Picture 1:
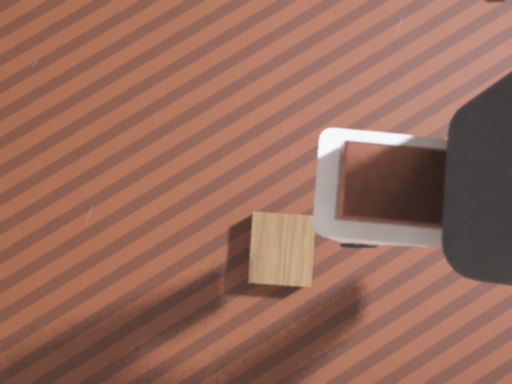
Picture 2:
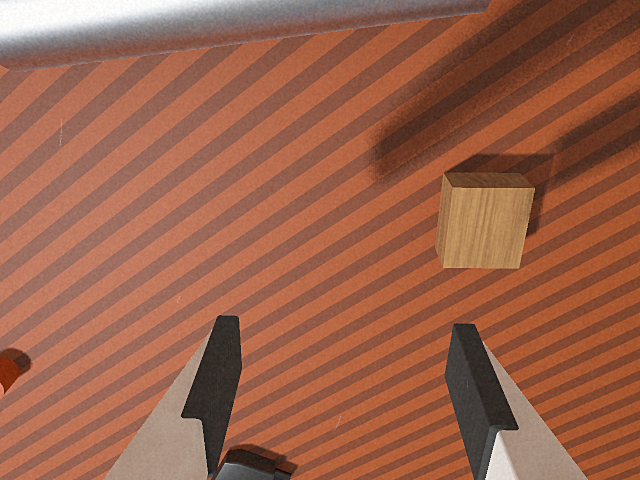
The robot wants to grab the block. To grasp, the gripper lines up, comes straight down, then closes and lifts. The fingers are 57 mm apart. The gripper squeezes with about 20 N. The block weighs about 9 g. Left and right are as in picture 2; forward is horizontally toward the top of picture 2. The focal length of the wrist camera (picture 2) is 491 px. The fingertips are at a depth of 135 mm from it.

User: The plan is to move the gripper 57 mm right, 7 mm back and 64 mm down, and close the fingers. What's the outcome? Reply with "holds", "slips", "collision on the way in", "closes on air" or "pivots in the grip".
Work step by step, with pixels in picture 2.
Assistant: Open fingertips: [412, 258] and [556, 263]
Their height above the table: 7 mm
Way in: clear.
The fingers overlap it by 10 mm from their tips.
Width at the pads: 28 mm
Once gripped, the pads press on it head-on.
Weight: about 9 g
Center of mass: [481, 220], 14 mm horizontally from the middle of where it's gripped
The pads can hold that.
Answer: holds

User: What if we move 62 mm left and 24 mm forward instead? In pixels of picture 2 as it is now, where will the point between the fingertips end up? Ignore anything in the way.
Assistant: [105, 267]

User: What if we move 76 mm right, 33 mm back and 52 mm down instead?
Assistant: [532, 332]

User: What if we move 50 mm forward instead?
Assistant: [349, 171]

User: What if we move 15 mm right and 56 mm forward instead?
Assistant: [414, 149]

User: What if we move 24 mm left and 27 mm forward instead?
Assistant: [252, 259]

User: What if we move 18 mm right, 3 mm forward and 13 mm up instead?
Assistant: [417, 370]

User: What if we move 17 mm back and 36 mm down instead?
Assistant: [341, 319]
